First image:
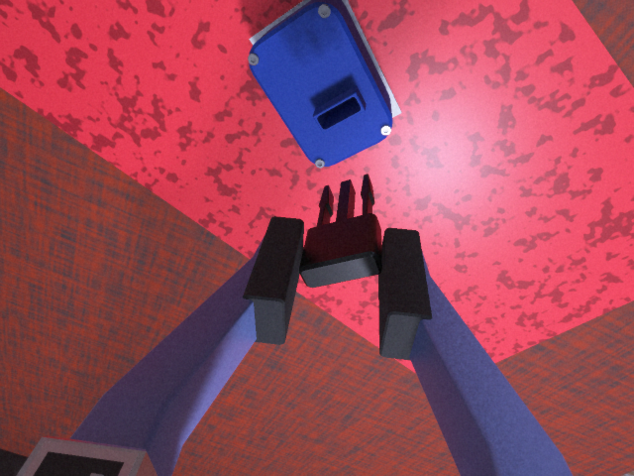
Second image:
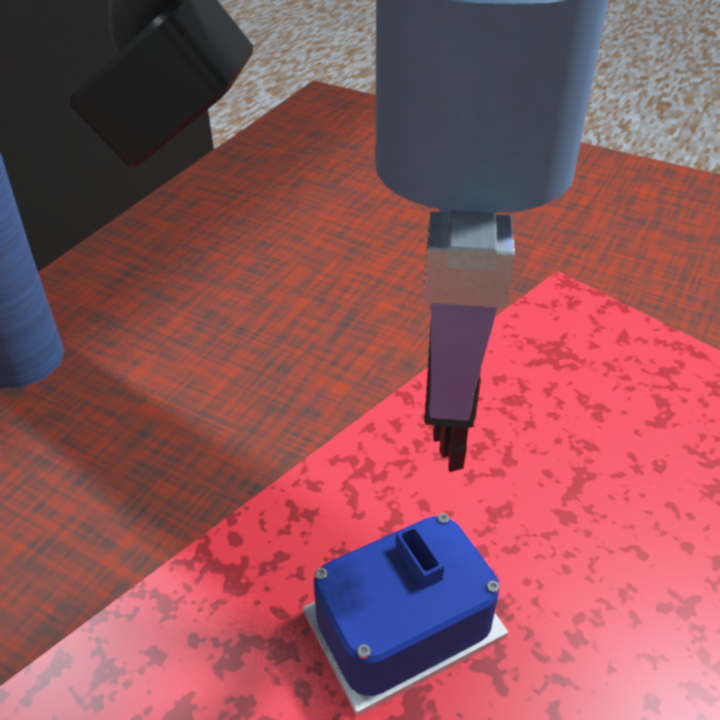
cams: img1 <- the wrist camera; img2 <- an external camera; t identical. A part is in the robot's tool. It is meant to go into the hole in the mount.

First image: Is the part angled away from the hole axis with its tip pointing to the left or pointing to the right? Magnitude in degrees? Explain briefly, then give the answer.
Tip at (348, 186)
30 mm back along its center line: (343, 232)
If it were straight, that would be at (343, 232)
The difference has a component of 0.0 px to the left
At about 3.1 px/mm, that's 0.0 / 3.1 = 0.0 mm
Its tail end leans asin(0.0 / 30) = 0° that way
Answer: 0 degrees
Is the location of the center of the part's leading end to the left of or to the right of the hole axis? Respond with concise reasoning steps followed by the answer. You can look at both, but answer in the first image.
Tip at (348, 186), hole at (338, 113)
Gap along the axis ≈ 54.1 mm
Pushed straight in, it lands at (353, 131)
Its miss has a component of 17.5 px to the right
Scale that way ≈ 2.07 px/mm
Offset = 17.5 / 2.07 = 8.5 mm
Answer: Right
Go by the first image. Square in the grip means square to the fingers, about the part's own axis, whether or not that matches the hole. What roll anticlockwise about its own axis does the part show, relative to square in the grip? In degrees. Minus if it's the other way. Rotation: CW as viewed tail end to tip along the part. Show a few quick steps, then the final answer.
Across its tip, its midline runs from (326, 192) to (370, 180)
Square in the fingers, that would run from (325, 184) to (371, 188)
So it's rolled about 24° anticlockwise
Answer: 24
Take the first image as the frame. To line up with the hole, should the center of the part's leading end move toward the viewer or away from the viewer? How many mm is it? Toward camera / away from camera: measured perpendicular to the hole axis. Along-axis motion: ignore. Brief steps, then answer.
The first image: tip at (348, 186), hole at (338, 113)
The second image: tip at (447, 453), hole at (419, 549)
Let g be the gap along the axis, d the offset away from the first image's camera, and s the offset to the right in the first image
s ≈ 8.5 mm
In the first image it looks 25.3 mm out along the axis: 0.34 g + 0.94 d - 0.06 s = 25.3
In the second image it looks 36.9 mm out along the axis: 0.56 g - 0.04 d + 0.83 s = 36.9
Solving: g = 53.9 mm, d = 8.0 mm
Answer: Toward, 8.0 mm
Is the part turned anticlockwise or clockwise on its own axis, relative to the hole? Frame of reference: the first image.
Clockwise
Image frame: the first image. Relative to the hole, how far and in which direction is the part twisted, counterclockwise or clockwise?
It's twisted 10° clockwise.
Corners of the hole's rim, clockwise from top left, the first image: (315, 117), (354, 95), (362, 109), (323, 130)
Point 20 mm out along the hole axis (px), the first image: (335, 129)
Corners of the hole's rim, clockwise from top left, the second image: (399, 534), (414, 527), (440, 565), (424, 572)
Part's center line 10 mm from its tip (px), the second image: (449, 436)
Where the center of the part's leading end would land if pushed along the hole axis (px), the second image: (439, 535)
